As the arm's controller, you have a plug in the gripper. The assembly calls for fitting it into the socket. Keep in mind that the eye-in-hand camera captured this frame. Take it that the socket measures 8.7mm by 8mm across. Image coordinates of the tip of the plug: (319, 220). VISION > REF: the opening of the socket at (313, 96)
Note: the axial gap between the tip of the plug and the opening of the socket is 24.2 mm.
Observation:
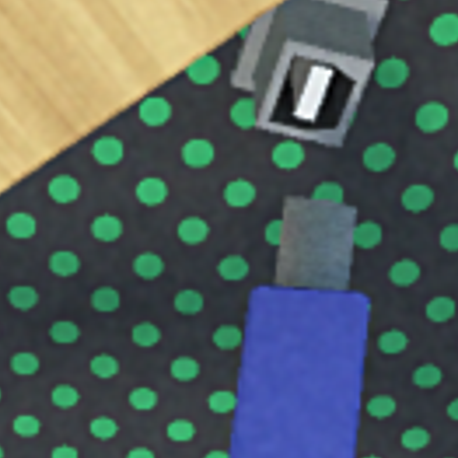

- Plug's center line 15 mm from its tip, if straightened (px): (327, 303)
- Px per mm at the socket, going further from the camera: 7.9
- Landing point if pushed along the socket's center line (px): (308, 105)
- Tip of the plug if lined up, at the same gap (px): (325, 211)
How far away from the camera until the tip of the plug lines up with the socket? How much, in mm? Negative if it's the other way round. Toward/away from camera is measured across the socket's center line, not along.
-1.0
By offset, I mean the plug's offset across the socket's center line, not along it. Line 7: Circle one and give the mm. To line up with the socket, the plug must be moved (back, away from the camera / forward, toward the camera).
Forward, toward the camera, 1.0 mm
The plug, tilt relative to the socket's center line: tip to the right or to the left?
Right
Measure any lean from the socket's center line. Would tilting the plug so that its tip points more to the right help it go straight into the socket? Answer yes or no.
no
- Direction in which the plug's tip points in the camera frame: [0.16, -0.92, 0.35]
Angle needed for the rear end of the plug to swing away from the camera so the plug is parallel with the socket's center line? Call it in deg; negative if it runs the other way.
-22
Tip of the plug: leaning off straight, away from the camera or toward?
Toward
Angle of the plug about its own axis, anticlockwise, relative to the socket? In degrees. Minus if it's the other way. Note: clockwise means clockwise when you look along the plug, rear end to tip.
17
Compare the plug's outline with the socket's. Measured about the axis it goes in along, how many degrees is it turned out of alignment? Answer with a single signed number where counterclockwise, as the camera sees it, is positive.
+17 degrees
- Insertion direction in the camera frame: [0.07, -0.71, 0.70]
